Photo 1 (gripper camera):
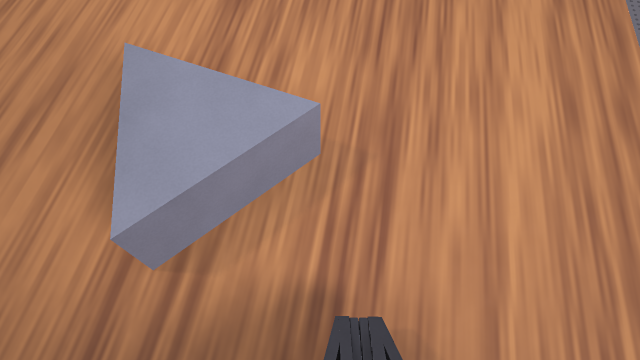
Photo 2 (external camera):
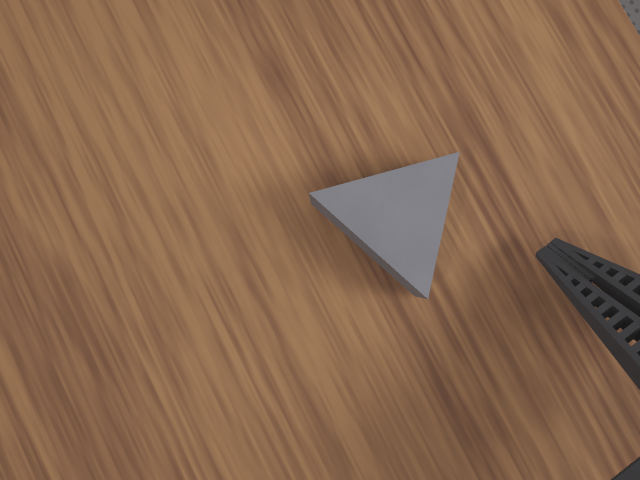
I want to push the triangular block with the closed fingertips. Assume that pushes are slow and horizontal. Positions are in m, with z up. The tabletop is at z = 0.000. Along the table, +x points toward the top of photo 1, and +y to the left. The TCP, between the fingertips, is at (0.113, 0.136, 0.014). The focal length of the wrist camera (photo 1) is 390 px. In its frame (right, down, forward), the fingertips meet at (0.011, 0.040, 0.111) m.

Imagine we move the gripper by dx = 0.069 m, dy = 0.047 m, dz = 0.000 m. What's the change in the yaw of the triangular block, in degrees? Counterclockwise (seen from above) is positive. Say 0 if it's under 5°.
22
